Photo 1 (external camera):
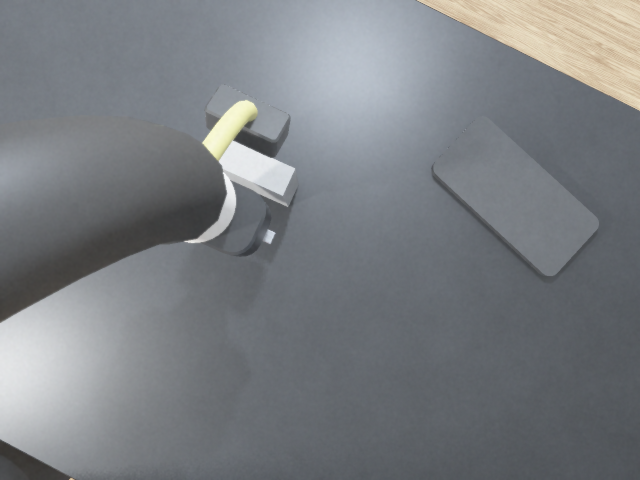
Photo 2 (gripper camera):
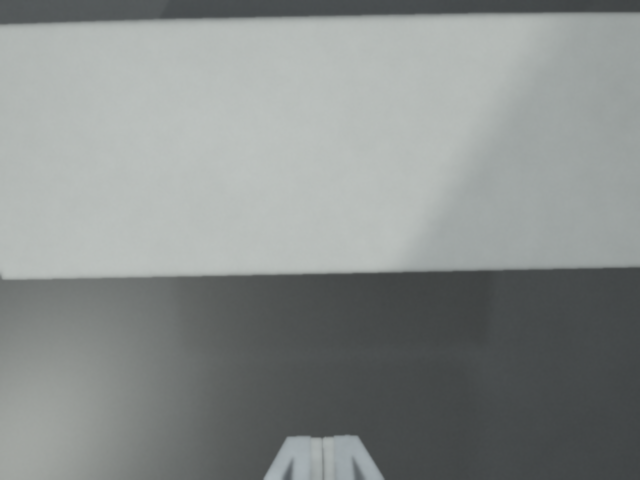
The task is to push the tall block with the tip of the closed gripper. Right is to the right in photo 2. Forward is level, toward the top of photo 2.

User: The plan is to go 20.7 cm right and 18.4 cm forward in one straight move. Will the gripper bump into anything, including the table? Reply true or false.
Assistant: true
